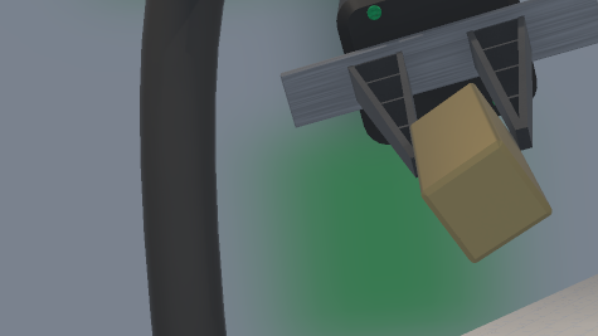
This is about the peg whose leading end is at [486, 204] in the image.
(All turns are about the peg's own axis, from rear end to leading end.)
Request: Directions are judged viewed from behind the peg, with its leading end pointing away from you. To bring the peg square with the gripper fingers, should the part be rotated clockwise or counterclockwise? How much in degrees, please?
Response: counterclockwise, 21 degrees

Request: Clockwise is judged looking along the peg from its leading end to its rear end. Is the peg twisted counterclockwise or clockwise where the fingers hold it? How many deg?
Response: counterclockwise, 21 degrees

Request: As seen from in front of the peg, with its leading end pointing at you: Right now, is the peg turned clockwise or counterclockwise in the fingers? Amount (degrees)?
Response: counterclockwise, 21 degrees
